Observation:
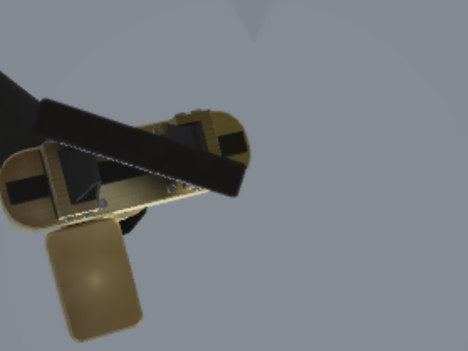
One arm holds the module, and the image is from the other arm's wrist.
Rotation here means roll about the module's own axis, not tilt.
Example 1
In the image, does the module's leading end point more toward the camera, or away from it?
toward
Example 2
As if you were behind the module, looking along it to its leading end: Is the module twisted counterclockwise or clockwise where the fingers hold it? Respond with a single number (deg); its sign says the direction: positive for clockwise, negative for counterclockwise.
-30
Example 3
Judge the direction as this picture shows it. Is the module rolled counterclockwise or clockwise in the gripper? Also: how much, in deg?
30° clockwise
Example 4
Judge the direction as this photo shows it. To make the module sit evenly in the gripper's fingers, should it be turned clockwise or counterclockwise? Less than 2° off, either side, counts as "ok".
counterclockwise
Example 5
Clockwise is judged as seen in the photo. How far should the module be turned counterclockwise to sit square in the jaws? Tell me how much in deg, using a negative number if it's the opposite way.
30
